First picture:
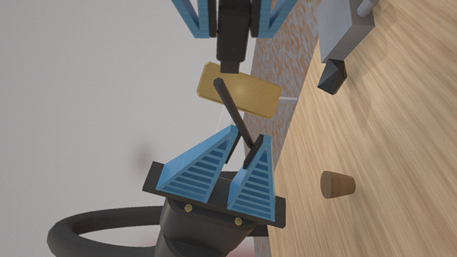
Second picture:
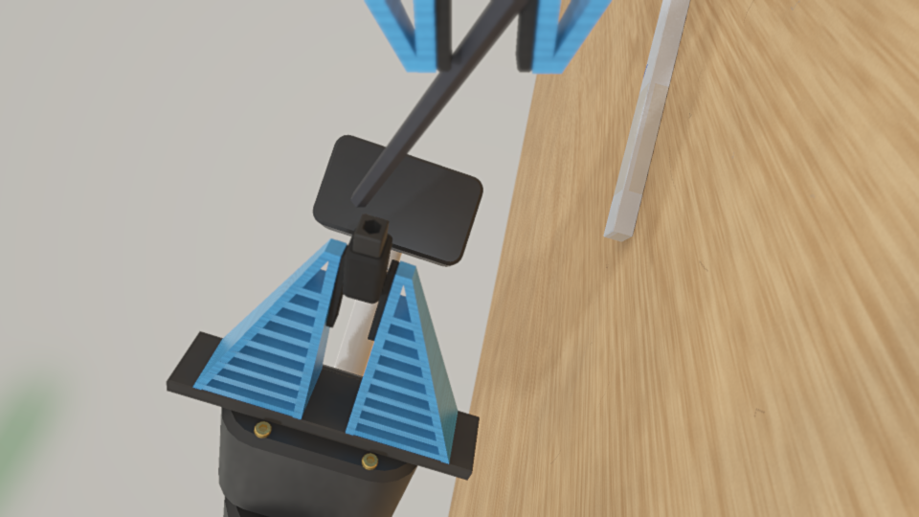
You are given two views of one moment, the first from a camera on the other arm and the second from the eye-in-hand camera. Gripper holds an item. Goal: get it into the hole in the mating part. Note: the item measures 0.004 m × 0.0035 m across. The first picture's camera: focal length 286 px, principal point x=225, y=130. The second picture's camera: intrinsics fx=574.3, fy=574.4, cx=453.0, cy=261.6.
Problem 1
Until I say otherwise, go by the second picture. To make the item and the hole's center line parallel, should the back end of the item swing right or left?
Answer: left
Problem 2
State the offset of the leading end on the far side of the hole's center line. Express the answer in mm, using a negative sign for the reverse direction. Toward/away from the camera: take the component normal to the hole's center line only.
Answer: 2.0
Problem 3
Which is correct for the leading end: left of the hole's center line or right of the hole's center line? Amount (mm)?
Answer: left, 3.5 mm
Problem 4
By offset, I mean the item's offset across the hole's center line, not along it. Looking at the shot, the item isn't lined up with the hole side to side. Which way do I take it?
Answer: Right
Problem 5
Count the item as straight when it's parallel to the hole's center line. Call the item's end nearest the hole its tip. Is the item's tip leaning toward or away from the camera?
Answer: It's leaning away from the camera.
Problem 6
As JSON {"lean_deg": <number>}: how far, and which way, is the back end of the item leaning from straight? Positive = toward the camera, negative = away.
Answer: {"lean_deg": 13}
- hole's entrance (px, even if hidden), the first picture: x=229, y=67
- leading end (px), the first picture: x=217, y=81
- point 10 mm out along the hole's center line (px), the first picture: x=227, y=87
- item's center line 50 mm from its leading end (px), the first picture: x=246, y=136
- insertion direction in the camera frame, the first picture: [0.06, -0.57, -0.82]
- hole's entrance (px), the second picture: x=371, y=226
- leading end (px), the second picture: x=358, y=200
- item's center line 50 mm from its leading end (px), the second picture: x=471, y=51
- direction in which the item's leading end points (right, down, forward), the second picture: [-0.46, 0.34, 0.82]
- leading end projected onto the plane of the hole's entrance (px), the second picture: x=357, y=218
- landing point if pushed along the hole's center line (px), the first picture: x=218, y=69
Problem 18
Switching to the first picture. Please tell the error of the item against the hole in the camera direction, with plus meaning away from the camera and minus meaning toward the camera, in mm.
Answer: -1.4 mm
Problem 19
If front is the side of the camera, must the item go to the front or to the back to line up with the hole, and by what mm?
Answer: To the back, 1.4 mm.
